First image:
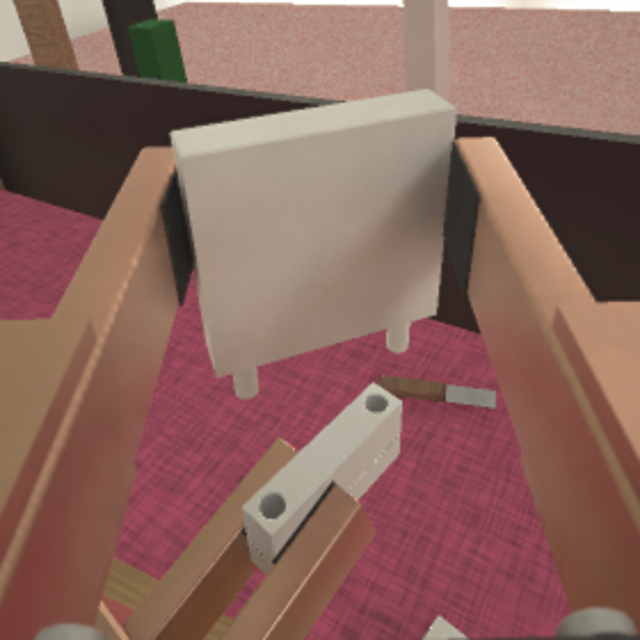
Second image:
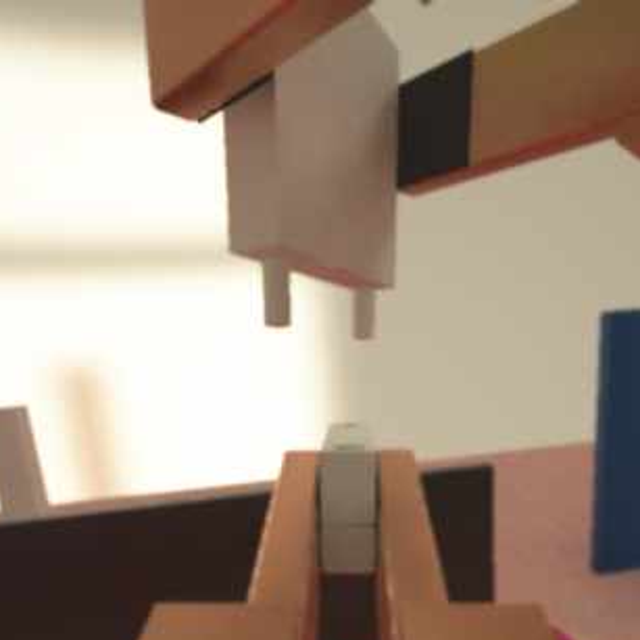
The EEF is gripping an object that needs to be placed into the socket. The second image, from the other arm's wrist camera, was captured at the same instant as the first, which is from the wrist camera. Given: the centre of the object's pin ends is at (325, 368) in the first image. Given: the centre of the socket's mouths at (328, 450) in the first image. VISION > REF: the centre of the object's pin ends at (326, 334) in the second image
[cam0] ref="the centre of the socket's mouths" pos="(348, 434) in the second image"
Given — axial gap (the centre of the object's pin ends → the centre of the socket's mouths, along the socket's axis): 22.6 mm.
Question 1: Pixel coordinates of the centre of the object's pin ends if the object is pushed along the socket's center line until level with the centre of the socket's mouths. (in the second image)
(327, 431)

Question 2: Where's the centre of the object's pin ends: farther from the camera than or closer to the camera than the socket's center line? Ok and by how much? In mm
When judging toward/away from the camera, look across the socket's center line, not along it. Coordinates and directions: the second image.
farther, 5.3 mm

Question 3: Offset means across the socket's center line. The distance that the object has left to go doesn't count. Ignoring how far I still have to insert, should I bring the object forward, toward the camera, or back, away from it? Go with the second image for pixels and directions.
I should bring it forward.

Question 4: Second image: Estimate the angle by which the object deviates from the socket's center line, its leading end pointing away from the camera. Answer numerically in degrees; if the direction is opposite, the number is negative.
-1

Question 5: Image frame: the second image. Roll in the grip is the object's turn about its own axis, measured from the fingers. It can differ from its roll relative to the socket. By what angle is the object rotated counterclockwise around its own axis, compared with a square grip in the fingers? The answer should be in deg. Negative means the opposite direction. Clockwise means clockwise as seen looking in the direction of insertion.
20

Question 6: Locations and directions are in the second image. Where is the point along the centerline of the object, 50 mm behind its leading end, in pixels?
(324, 87)

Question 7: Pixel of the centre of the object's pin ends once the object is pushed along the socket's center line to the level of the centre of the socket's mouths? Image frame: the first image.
(327, 426)

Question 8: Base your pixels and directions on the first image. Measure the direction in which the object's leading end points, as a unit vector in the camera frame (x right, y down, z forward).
[0.03, 0.85, 0.52]

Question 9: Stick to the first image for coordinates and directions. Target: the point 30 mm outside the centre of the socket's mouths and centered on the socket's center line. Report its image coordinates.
(325, 369)

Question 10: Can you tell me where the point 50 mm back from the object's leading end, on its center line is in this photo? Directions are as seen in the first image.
(319, 197)

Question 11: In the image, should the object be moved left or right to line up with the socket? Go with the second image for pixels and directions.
Right

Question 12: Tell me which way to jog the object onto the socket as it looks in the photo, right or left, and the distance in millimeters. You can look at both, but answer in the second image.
Right, 4.9 millimeters

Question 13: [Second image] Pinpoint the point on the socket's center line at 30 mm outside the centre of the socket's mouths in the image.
(348, 297)

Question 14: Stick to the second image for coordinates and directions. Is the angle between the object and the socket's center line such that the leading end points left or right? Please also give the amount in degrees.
0°

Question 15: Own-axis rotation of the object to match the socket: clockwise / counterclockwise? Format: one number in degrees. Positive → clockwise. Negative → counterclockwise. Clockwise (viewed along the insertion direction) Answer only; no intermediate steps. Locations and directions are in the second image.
-27

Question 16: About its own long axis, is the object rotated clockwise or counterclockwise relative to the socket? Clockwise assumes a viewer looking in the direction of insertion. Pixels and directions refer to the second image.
clockwise

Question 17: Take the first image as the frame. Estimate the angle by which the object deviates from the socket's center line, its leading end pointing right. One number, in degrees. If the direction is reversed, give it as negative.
0
